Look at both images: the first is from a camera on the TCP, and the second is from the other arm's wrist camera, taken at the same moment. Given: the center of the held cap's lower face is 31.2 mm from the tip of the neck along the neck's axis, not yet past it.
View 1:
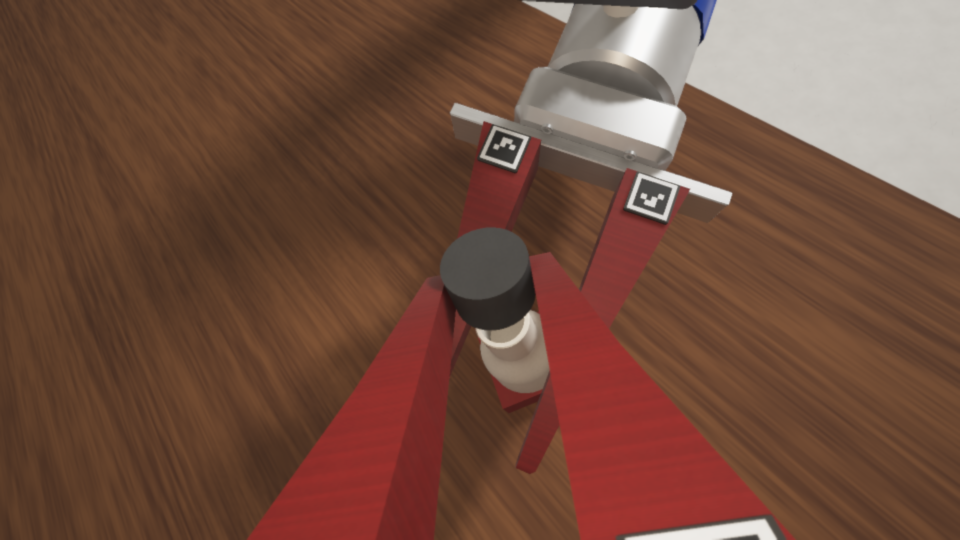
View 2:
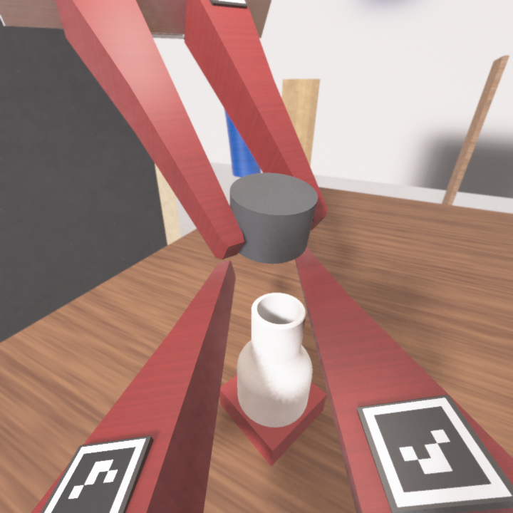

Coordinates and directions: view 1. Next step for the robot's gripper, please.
Tilt the held cap's rear end 2.2° left and 11.4° toward the bottom of the picture, pivoting on its bottom. Shift the held cap 5 mm left and 2 mm toward the top of the picture. Then push it straight on.
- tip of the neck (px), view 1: (501, 320)
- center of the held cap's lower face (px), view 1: (495, 295)
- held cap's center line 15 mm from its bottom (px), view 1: (485, 267)
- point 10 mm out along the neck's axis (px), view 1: (495, 311)
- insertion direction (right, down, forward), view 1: [0.26, 0.42, 0.87]
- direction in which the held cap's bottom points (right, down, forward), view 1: [0.22, 0.59, 0.77]
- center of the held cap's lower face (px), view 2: (268, 238)
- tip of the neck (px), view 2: (278, 308)
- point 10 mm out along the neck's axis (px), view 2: (280, 288)
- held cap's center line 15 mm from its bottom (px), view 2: (272, 199)
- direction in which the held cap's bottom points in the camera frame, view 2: [-0.06, 0.75, 0.65]
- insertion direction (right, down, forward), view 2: [-0.02, 0.87, 0.49]
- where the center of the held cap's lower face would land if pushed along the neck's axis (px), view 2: (265, 308)
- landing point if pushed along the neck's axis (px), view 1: (514, 325)
